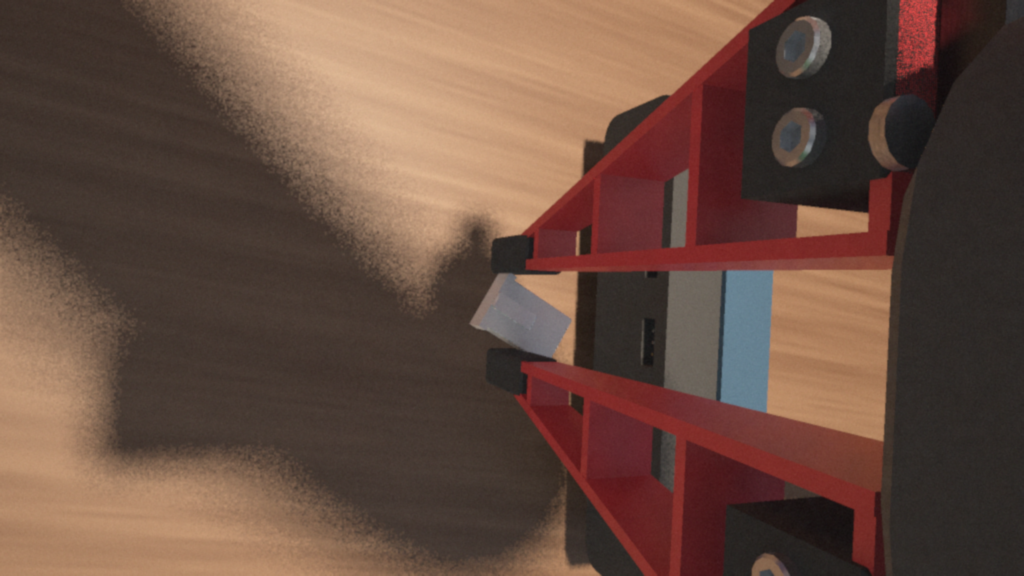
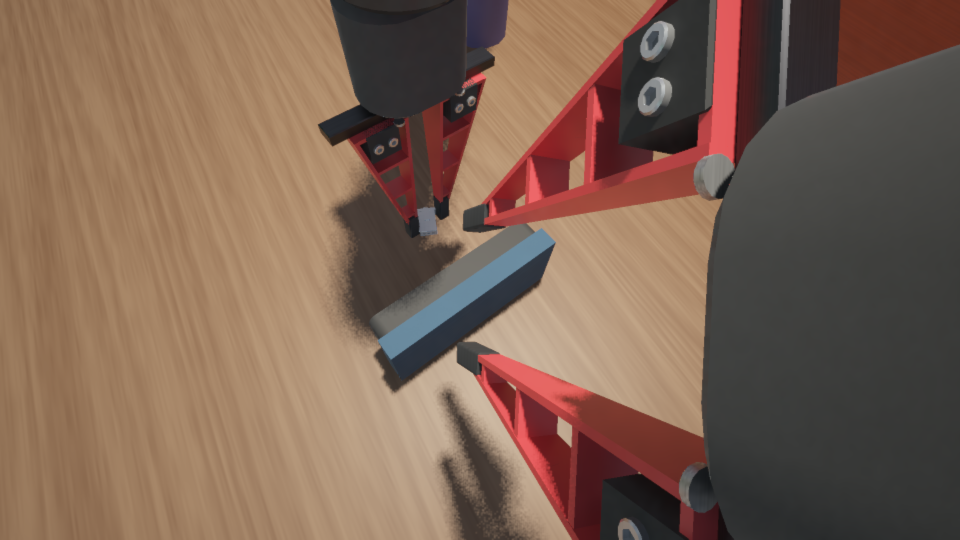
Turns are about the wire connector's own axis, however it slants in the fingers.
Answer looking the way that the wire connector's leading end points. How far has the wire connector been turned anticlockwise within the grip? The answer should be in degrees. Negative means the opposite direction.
0
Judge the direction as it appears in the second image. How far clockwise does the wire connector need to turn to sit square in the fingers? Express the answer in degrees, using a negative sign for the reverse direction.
0
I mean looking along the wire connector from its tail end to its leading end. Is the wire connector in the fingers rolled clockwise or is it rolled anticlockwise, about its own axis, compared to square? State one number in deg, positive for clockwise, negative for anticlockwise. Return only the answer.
0
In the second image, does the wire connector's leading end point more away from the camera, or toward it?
toward
